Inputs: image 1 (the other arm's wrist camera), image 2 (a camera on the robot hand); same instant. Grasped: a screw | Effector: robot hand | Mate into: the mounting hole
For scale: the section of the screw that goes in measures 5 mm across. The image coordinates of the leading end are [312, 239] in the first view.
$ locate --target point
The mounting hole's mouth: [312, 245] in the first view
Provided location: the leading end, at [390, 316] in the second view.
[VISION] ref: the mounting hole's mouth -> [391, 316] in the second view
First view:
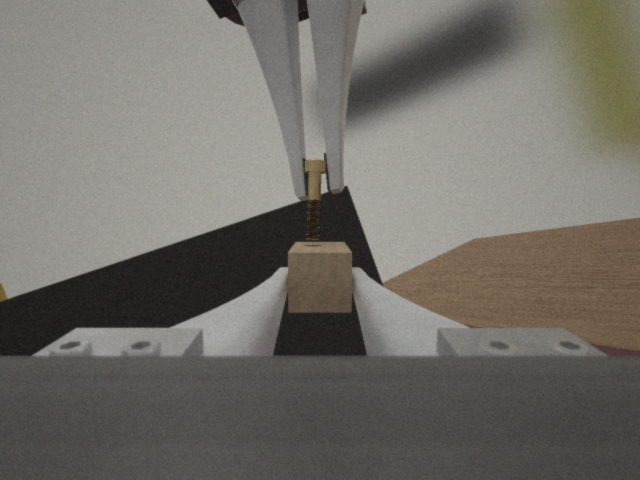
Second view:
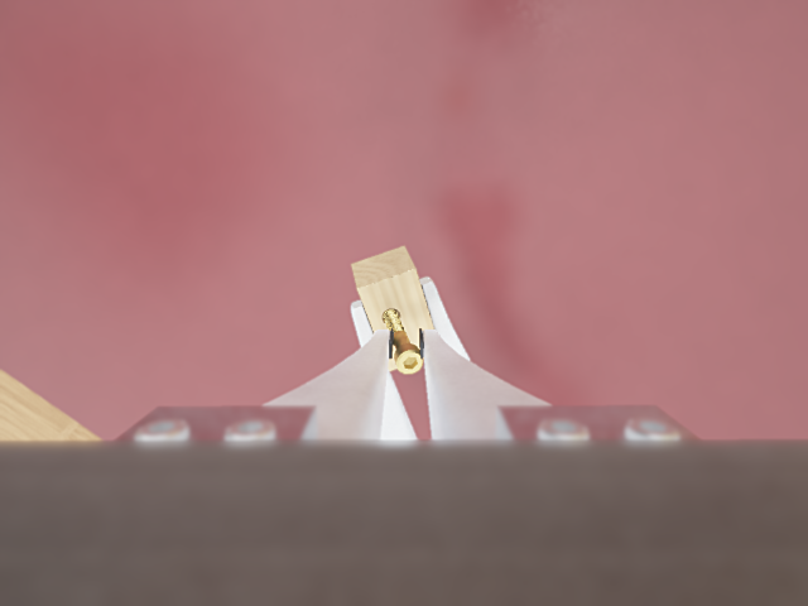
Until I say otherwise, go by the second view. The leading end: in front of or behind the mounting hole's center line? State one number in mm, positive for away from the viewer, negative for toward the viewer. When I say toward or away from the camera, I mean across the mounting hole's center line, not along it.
-1.8

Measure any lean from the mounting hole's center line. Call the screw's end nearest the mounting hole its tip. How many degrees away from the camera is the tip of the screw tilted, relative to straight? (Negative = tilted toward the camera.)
3°

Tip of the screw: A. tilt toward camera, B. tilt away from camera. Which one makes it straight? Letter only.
A

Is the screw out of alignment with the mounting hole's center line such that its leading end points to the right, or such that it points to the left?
left

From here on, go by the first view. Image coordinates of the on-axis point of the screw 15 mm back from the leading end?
[314, 199]

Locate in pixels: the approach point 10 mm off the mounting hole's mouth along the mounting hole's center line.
[312, 218]

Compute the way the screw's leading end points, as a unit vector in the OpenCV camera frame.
[-0.04, 1.00, 0.03]

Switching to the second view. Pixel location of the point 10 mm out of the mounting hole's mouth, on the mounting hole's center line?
[396, 332]

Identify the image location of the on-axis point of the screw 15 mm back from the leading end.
[399, 338]

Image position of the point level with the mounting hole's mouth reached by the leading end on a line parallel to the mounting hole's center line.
[389, 312]

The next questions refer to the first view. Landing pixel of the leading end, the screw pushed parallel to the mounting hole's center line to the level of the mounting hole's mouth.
[312, 245]
